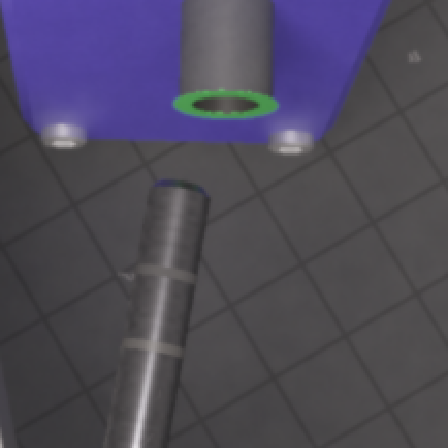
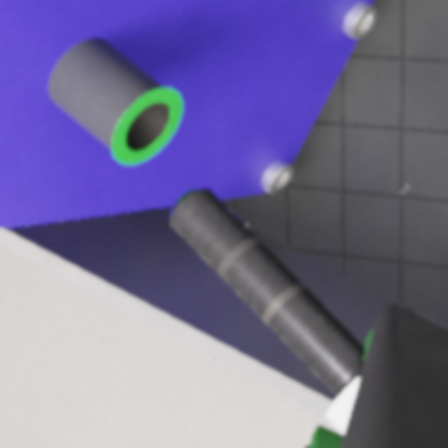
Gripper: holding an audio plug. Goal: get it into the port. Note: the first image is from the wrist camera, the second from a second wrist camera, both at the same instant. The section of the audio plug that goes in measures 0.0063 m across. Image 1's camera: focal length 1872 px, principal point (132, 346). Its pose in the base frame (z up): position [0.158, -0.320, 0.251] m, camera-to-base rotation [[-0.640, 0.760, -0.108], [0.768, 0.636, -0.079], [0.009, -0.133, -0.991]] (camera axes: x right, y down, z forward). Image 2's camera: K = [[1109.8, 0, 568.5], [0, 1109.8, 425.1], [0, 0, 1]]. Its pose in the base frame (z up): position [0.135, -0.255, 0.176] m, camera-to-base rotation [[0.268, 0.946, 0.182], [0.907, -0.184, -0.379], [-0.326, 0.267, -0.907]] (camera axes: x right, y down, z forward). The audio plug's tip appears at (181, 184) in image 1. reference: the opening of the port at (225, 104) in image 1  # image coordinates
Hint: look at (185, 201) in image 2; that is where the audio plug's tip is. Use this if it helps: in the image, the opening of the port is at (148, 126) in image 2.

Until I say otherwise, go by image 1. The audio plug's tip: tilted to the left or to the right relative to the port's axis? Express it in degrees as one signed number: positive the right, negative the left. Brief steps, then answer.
Tip at (181, 184)
20 mm back along its center line: (147, 378)
If it were straight, that would be at (177, 380)
The difference has a component of 29.6 px to the left
At about 9.94 px/mm, that's 29.6 / 9.94 = 3.0 mm
Its back end leans asin(3.0 / 20) = 9° that way, so its tip points to the right
So: 9

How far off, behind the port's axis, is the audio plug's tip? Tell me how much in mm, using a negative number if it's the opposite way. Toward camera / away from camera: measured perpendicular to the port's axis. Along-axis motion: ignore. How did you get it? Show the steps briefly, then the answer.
Image 1: tip at (181, 184), port at (225, 104)
Image 2: tip at (185, 201), port at (148, 126)
Let g be the gap along the axis, d the offset away from image 1's camera, and s the offset to the right in image 1
s ≈ -4.3 mm
In image 1 it looks 8.1 mm out along the axis: 0.97 g + 0.26 d = 8.1
In image 2 it looks 4.0 mm across the axis (down is positive): -0.48 d - 0.88 s = 4.0
Solving: g = 8.5 mm, d = -0.5 mm
So: -0.5

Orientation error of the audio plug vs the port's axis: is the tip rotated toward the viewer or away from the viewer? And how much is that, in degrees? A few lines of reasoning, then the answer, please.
If it were straight, the audio plug would be seen about 77° from end-on
It's seen about 79° from end-on
Its back end leans 79 - 77 = 2° away from the viewer, so its tip points toward the viewer
So: 2° toward

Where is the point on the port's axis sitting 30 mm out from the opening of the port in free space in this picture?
(220, 396)

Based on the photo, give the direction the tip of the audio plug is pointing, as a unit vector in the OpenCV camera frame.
[0.17, -0.98, 0.10]

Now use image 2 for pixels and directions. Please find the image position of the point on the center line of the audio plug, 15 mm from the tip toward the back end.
(274, 292)

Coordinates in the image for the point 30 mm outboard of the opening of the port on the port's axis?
(340, 284)

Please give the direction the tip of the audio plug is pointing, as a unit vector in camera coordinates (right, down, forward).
[-0.70, -0.72, 0.00]

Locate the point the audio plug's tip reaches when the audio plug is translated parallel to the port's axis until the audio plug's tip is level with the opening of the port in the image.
(132, 157)

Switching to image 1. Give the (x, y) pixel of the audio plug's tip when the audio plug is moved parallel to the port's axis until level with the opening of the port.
(183, 103)
